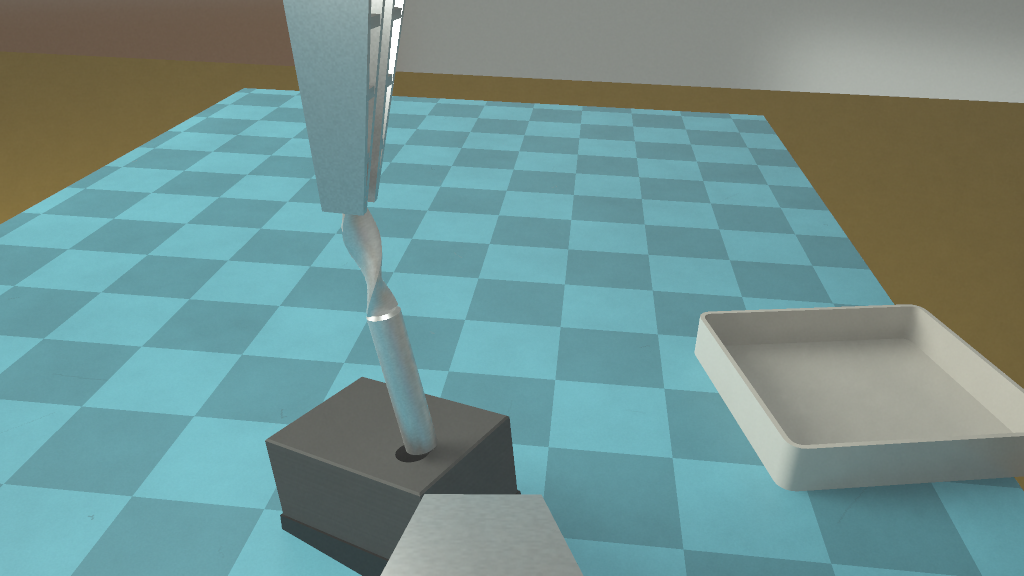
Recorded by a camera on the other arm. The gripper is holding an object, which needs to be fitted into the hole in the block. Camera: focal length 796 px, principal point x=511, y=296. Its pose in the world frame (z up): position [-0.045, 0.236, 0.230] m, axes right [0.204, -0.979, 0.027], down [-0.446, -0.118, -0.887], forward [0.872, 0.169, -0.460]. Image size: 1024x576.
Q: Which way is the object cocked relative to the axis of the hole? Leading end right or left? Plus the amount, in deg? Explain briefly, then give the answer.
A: Leading end at x=422, y=447
50 mm back along its center line: x=386, y=322
If it were straight, that would be at x=402, y=320
The difference has a component of 16.2 px left
At about 3.07 px/mm, that's 16.2 / 3.07 = 5.3 mm
Its rear end leans asin(5.3 / 50) = 6° that way, so its leading end points right
Answer: 6° right

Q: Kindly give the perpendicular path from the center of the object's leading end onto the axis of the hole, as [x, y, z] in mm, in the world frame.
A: [-0.6, 3.7, -0.5]

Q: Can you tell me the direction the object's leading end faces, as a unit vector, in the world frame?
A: [-0.02, -0.23, -0.97]

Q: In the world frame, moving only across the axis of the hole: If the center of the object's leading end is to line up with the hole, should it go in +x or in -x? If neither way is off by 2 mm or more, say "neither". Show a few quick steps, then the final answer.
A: Move right ≈ -3.7 mm, along [0.40, -0.91, 0.10]
Move away from the camera ≈ 0.9 mm, along [0.92, 0.39, -0.10]
x: -3.7 × 0.4 + 0.9 × 0.92 = -0.7 mm
Answer: neither

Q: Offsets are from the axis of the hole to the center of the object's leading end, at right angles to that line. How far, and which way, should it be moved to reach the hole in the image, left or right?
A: 3.7 mm left

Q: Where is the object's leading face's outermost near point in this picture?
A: x=423, y=454

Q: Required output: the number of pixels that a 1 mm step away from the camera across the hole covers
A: 1.6

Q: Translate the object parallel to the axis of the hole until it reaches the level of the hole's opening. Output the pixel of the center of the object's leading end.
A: x=423, y=451
